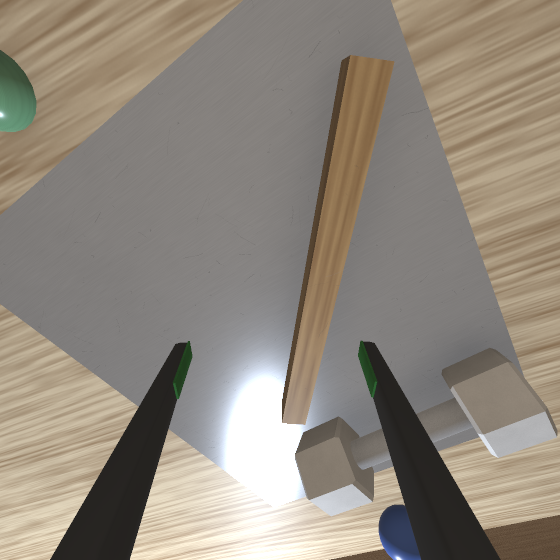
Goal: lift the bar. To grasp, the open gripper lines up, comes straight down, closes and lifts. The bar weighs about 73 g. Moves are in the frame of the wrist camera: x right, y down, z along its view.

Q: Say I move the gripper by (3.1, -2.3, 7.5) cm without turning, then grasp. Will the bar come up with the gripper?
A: Yes
